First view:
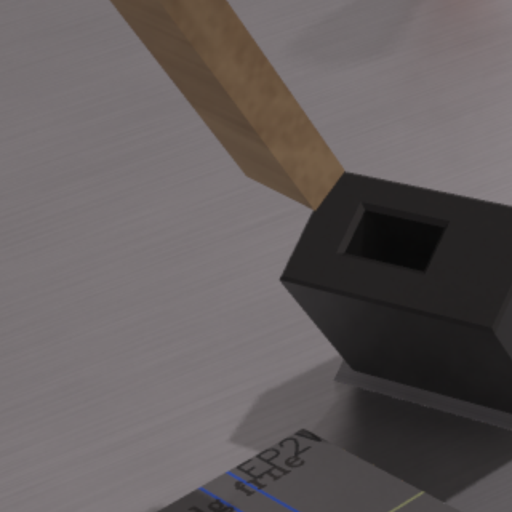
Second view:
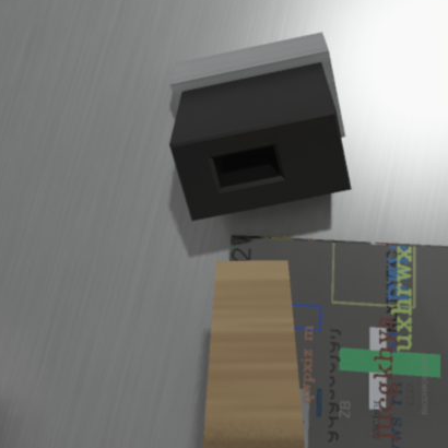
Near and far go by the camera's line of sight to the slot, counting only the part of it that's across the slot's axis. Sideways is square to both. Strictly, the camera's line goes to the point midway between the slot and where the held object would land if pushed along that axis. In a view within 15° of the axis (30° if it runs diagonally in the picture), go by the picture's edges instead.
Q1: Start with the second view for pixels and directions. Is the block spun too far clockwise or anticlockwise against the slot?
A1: clockwise

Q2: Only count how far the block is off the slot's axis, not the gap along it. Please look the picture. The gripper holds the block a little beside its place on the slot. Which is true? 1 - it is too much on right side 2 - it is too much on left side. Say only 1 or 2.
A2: 1

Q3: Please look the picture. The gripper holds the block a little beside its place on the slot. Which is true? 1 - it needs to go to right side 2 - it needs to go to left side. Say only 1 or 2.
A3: 2

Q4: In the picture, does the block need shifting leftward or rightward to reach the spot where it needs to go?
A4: It needs shifting leftward.

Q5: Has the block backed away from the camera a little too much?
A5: Yes

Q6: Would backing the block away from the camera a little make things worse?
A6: Yes
